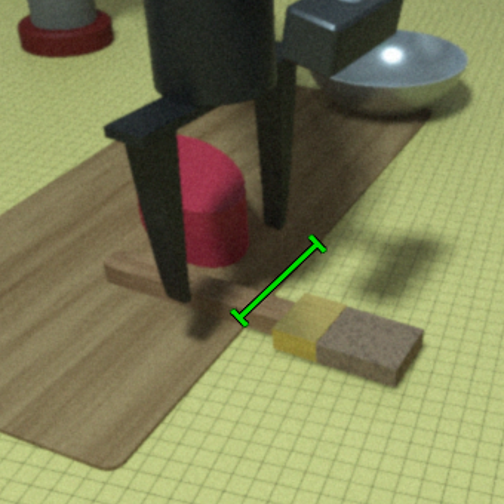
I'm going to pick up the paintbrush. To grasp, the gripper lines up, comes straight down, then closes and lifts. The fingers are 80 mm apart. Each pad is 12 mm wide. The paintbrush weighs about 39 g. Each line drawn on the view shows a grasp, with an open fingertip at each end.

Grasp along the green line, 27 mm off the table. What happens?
The fingers miss it, and close on air.
